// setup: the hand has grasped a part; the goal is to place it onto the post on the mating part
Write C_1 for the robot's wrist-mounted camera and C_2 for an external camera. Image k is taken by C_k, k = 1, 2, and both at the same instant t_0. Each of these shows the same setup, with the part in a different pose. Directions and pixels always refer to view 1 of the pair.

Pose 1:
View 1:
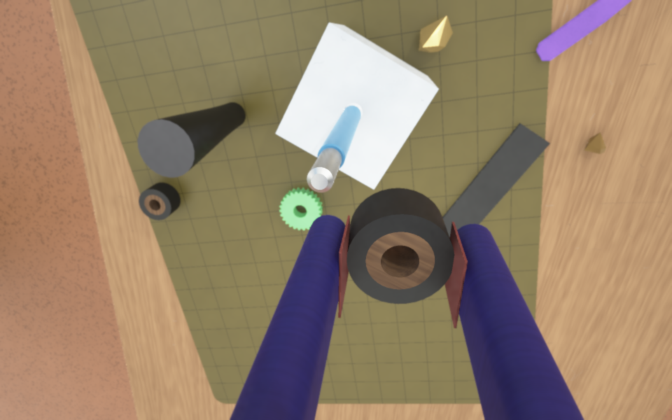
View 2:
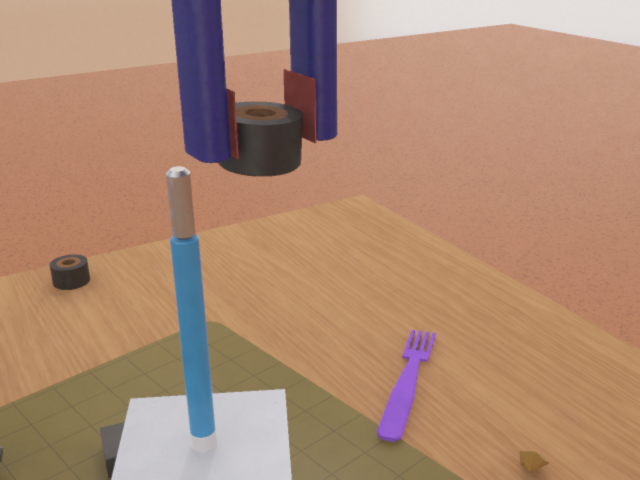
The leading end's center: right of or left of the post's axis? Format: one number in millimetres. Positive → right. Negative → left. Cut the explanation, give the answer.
28.7
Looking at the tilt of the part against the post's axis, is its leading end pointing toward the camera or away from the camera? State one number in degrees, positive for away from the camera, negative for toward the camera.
-2
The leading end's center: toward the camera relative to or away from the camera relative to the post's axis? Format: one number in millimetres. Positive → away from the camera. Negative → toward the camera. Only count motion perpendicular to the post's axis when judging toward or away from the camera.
11.4
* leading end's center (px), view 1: (396, 229)
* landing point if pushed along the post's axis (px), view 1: (396, 227)
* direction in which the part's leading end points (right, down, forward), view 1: [0.08, -0.44, 0.89]

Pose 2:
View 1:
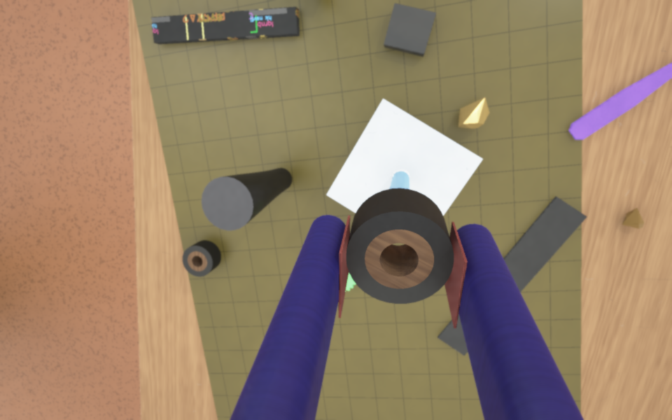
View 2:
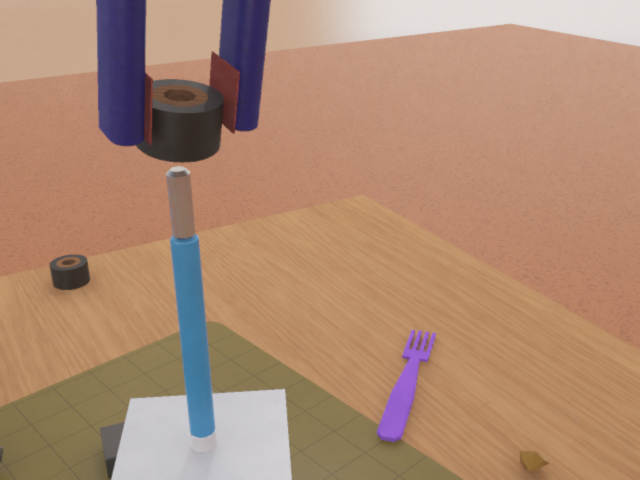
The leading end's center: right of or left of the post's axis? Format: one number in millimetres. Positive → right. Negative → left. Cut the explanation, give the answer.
1.5
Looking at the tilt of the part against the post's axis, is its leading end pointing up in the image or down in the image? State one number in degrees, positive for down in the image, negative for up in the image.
-11
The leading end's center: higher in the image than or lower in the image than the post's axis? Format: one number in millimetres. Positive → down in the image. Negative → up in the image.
-1.3
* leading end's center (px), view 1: (398, 230)
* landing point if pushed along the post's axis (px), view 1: (398, 224)
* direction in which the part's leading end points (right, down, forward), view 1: [0.13, -0.40, 0.91]

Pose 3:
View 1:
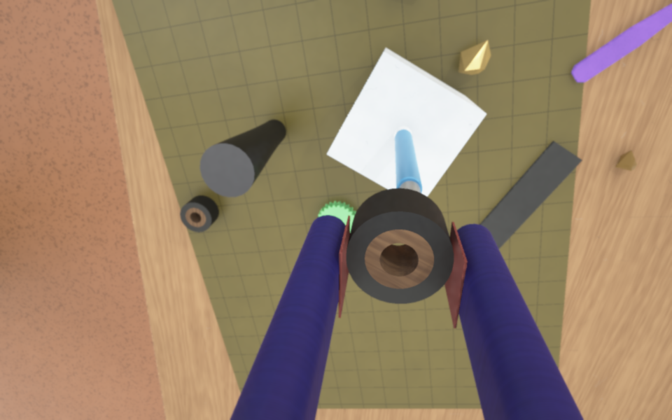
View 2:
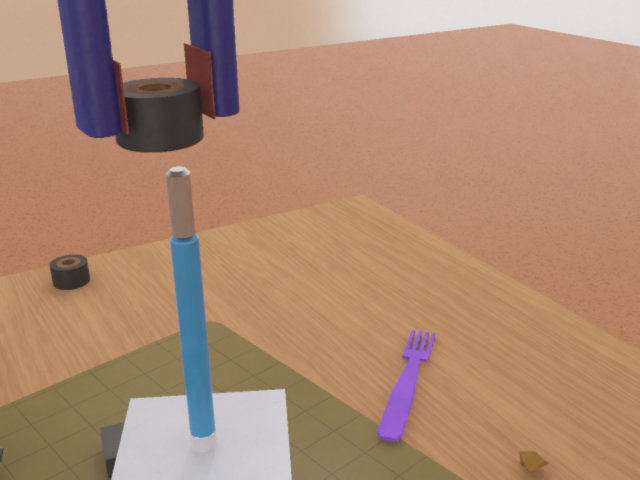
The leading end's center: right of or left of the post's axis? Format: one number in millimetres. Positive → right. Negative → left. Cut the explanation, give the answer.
-5.4
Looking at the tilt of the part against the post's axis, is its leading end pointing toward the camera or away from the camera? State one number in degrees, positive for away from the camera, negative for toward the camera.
0
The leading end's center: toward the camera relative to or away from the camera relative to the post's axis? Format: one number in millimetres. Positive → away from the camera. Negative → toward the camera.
-0.8
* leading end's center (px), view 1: (398, 230)
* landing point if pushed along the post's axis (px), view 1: (397, 215)
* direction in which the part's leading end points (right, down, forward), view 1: [0.13, -0.40, 0.91]
